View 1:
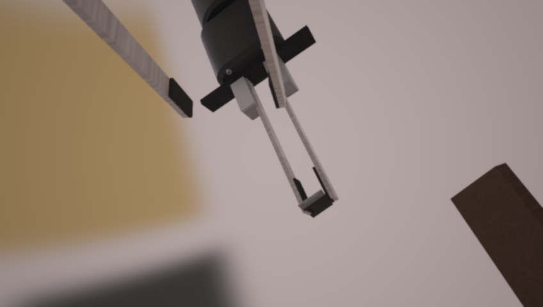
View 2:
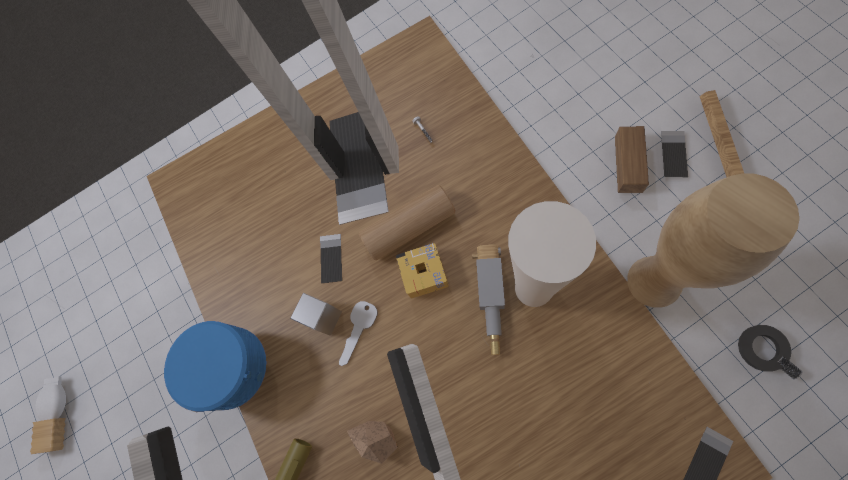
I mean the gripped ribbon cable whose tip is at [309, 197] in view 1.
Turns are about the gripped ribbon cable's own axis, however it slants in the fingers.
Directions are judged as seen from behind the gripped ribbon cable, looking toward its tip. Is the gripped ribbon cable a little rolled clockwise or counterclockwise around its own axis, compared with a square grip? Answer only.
clockwise
